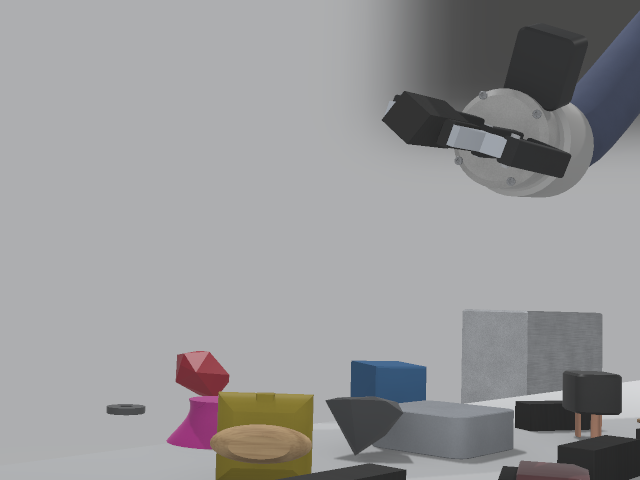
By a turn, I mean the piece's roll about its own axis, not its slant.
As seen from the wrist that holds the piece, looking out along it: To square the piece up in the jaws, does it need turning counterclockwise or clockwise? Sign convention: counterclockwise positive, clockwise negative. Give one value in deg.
-21
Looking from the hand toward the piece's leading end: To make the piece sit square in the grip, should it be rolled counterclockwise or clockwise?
clockwise
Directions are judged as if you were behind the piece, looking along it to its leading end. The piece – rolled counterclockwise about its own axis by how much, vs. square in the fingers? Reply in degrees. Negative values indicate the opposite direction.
21
